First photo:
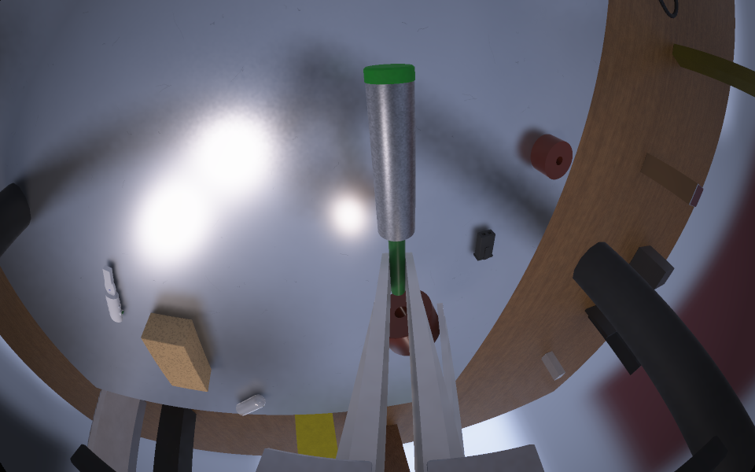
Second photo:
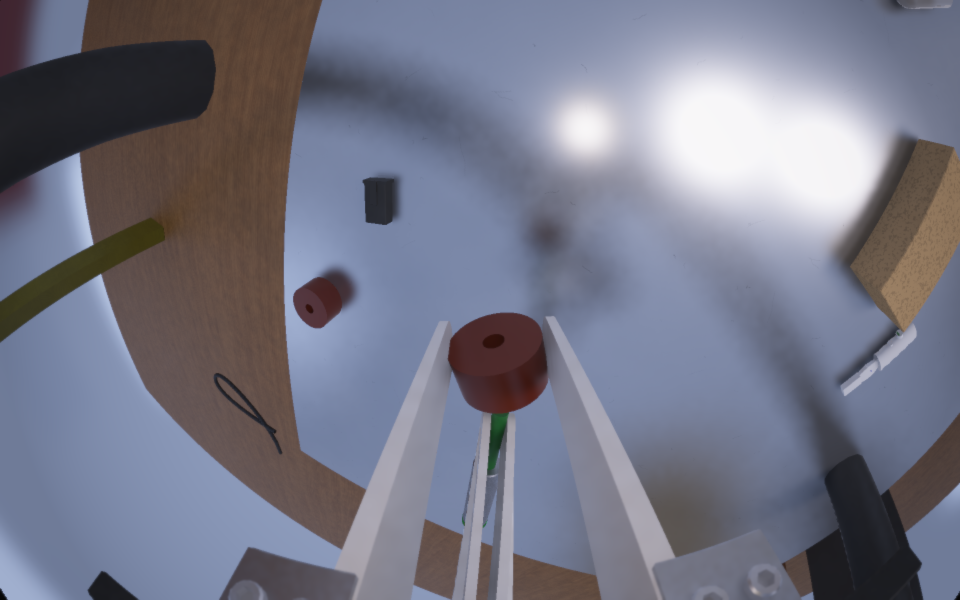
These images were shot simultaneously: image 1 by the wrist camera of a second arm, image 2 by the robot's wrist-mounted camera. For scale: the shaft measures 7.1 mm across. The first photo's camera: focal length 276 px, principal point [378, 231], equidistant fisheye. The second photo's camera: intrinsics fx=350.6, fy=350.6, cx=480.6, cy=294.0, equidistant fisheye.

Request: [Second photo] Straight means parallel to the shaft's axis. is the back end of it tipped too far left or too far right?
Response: left

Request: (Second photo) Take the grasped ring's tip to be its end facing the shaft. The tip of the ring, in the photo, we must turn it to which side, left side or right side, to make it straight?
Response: left

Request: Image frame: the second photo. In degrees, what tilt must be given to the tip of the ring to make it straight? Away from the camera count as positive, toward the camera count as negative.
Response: -9°

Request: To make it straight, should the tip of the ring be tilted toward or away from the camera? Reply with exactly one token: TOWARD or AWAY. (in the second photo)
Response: TOWARD

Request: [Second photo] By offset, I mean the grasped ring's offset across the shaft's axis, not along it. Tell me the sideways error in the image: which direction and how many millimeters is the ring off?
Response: Left, 1.3 mm

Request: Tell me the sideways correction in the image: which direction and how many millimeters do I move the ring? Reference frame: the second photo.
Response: Right, 1.3 mm

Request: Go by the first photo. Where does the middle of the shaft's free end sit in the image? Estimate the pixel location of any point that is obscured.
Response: [398, 290]

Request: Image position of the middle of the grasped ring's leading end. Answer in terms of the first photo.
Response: [401, 311]

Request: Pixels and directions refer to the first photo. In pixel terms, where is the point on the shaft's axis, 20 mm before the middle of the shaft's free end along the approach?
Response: [398, 312]

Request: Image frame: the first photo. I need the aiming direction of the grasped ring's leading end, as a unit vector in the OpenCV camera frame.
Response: [-0.41, -0.77, -0.49]

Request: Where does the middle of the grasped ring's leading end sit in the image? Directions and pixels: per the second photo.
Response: [504, 379]

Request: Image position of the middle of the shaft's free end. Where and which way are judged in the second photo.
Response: [500, 410]

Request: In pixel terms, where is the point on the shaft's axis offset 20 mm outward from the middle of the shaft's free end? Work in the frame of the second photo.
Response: [509, 374]

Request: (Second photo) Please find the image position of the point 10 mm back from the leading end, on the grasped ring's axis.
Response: [499, 360]

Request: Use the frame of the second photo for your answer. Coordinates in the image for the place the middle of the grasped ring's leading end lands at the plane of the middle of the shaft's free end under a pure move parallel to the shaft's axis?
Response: [497, 412]

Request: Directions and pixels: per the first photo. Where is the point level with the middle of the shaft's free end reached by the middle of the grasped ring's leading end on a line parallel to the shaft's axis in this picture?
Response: [401, 291]

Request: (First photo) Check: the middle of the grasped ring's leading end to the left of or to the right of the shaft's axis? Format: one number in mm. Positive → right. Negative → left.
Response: +1.5

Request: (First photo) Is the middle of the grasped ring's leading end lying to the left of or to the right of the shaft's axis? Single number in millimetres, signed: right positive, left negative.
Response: +1.5
